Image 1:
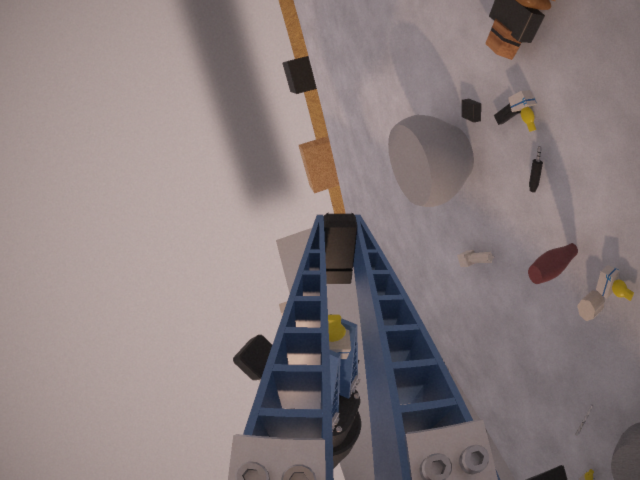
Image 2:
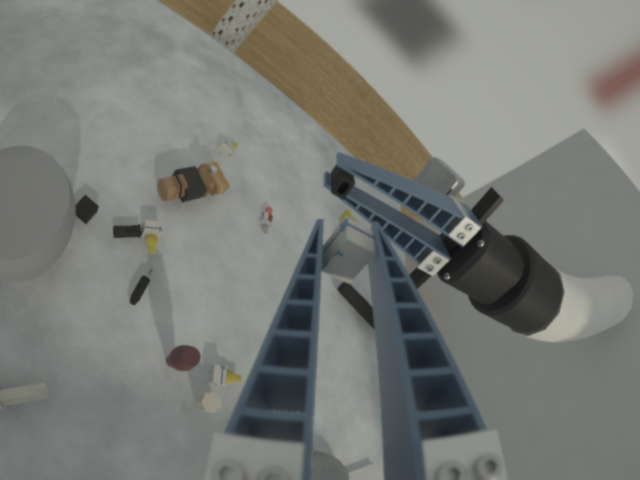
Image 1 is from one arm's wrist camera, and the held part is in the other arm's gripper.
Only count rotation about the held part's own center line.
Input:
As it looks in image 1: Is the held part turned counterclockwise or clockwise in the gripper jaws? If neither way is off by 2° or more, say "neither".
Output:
Counterclockwise
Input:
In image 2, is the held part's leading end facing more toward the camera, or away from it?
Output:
Away
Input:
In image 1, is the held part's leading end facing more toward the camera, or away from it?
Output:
Toward
